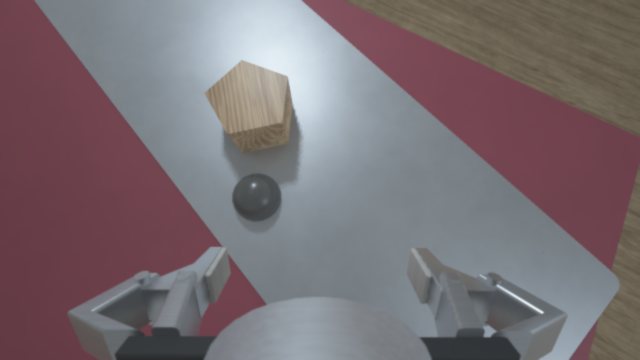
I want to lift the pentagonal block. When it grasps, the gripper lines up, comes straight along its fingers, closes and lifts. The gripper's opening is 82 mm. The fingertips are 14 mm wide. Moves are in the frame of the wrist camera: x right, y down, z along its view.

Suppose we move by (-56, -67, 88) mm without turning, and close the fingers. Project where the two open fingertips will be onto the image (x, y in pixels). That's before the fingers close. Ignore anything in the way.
(201, 142) and (301, 143)

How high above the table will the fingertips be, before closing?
16 mm

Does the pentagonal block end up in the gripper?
No
